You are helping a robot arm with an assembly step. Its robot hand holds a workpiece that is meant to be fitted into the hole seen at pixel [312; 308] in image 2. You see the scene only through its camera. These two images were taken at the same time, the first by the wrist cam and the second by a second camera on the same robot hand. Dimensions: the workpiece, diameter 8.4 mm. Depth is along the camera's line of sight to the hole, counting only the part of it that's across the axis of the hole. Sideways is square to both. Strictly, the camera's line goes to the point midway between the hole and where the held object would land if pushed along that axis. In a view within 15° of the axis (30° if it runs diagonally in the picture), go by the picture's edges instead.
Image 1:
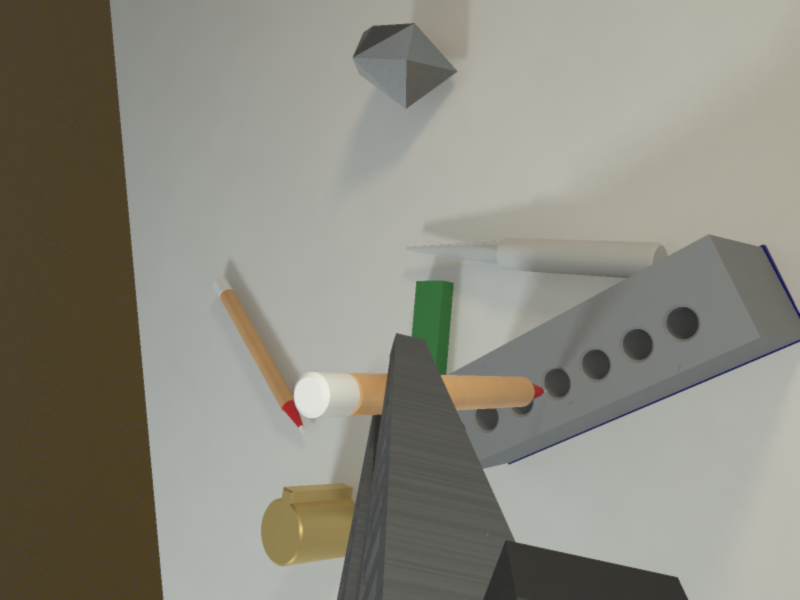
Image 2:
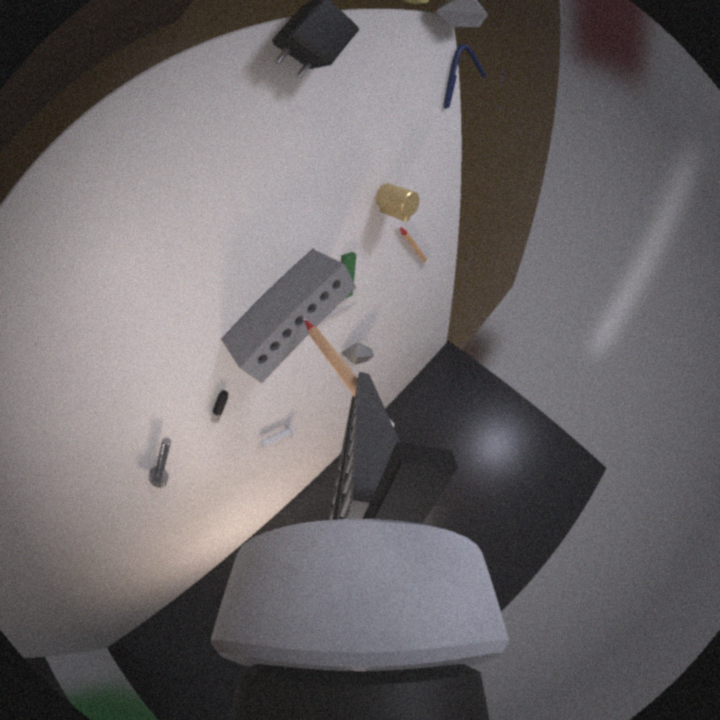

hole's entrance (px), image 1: (519, 400)
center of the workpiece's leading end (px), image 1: (546, 391)
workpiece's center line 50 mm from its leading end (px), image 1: (469, 392)
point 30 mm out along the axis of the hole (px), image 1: (462, 407)
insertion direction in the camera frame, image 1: [0.66, 0.03, 0.75]
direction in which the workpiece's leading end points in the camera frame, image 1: [0.54, 0.09, 0.84]
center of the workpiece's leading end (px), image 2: (303, 317)
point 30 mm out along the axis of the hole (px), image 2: (335, 325)
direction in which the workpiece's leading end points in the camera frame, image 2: [-0.54, -0.64, 0.55]
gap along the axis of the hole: 1.1 mm
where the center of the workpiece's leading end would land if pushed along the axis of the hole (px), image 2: (302, 317)
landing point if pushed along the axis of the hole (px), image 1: (547, 391)

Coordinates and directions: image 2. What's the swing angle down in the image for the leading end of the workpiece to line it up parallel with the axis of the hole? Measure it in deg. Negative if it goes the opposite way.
8.9

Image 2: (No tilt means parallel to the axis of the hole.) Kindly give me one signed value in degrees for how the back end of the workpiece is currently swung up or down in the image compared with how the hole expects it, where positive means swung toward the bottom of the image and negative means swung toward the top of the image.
+8.9°

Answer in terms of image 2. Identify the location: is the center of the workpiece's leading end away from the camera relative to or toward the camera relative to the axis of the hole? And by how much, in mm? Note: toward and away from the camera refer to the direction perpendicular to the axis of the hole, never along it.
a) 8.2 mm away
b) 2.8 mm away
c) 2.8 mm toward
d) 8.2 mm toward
c

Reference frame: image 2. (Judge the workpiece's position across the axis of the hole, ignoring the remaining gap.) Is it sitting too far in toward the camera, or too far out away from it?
Too far in toward the camera

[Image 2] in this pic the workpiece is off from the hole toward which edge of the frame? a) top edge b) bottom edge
b

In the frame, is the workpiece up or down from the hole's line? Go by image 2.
It's down from the line in the frame.

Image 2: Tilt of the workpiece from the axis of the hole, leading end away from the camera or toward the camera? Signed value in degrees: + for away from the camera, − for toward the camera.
1.8

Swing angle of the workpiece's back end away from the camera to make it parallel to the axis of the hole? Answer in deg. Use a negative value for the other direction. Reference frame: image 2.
1.8
